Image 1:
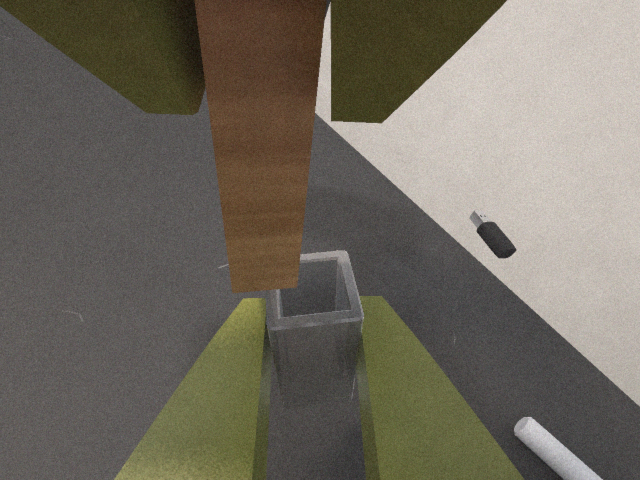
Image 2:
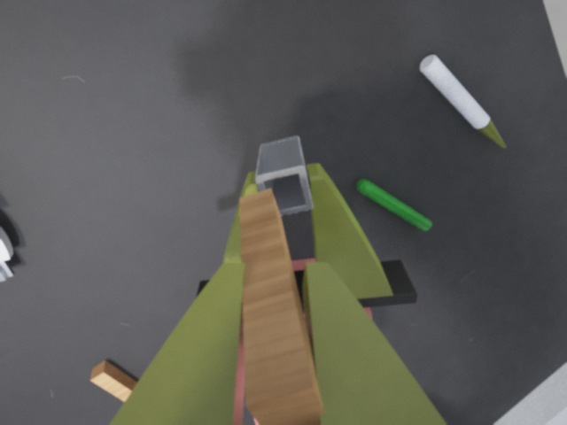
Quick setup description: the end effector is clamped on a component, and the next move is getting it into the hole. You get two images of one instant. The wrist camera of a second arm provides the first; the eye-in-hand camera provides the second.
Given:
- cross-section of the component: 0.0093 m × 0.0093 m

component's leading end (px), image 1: (262, 265)
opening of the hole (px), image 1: (310, 285)
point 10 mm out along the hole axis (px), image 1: (309, 242)
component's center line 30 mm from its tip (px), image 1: (258, 61)
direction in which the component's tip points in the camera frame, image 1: [-0.08, 0.66, 0.75]
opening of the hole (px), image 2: (284, 193)
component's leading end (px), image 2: (260, 206)
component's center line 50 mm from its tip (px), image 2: (282, 366)
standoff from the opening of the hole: 0.6 cm
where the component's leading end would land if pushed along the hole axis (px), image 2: (261, 197)
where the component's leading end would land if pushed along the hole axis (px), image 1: (266, 287)

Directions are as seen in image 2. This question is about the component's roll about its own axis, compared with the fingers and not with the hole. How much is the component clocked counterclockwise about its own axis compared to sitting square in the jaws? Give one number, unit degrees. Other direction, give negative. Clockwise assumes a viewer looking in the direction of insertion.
16

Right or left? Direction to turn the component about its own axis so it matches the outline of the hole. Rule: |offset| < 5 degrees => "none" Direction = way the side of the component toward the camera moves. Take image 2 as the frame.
none

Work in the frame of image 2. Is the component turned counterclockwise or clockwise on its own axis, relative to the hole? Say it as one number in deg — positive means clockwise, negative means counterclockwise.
-3

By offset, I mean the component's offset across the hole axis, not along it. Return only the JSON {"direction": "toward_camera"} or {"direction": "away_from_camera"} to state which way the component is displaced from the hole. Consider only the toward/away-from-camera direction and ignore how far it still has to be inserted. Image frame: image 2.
{"direction": "away_from_camera"}

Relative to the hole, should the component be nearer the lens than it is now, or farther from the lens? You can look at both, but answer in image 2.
Nearer

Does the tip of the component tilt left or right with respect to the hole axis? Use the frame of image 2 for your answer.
left

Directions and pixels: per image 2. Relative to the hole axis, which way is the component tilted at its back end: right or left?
right

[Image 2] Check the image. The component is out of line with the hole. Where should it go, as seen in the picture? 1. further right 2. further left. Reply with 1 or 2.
1

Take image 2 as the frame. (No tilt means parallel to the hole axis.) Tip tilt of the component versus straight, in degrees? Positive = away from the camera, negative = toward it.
-2°

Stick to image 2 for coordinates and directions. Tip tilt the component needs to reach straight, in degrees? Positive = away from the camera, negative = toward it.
+2°

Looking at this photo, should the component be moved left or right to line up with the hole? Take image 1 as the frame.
It should be moved right.

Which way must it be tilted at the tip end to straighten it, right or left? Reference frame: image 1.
right

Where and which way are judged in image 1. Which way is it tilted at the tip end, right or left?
left
